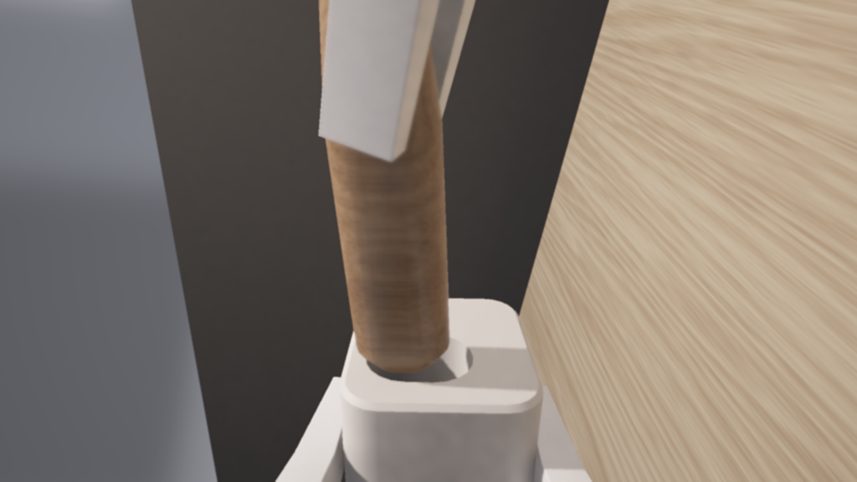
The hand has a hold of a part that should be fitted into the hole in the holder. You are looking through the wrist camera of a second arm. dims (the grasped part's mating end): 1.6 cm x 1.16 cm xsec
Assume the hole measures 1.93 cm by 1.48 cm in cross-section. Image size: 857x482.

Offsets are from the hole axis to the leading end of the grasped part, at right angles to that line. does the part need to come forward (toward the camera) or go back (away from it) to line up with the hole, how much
back, 2 mm

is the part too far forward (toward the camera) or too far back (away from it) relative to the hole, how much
too far forward, 2 mm

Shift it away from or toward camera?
Away

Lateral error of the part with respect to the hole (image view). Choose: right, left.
Left

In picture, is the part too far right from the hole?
No

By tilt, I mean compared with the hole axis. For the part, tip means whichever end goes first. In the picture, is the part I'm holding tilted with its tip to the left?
No

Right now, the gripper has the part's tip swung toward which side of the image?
Right

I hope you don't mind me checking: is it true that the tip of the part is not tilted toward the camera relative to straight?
Yes

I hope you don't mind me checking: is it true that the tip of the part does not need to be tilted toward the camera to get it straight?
No

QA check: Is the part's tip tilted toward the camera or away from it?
The tip is tilted 6° away from the camera.

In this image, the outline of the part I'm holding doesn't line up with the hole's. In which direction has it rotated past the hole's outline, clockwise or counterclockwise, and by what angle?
Clockwise, 5°.

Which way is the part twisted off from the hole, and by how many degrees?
Clockwise, 5°

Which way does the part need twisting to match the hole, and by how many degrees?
Counterclockwise, 5°

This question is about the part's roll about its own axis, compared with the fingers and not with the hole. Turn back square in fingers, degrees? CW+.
+12°
